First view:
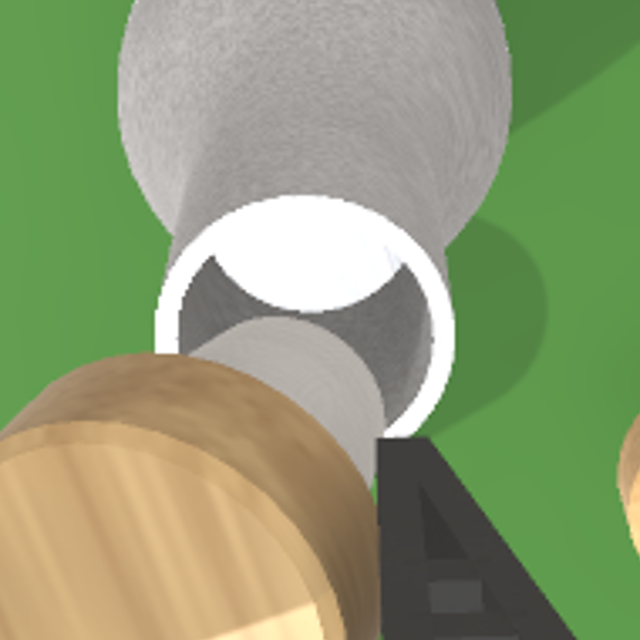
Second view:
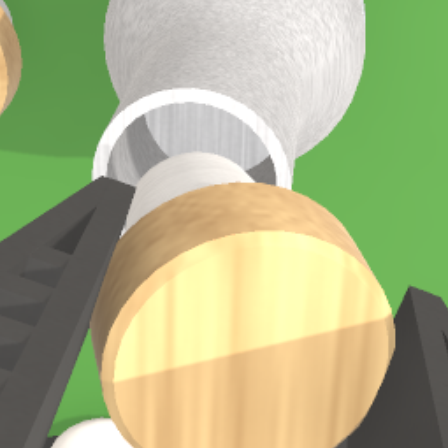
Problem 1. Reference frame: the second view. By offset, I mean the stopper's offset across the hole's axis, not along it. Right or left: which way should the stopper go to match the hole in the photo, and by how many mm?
Left, 1.2 mm

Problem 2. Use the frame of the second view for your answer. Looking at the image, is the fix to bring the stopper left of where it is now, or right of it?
The fix is to bring it left.

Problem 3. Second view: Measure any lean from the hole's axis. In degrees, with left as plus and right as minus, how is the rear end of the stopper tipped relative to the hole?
-17°

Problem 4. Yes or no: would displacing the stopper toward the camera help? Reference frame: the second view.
No
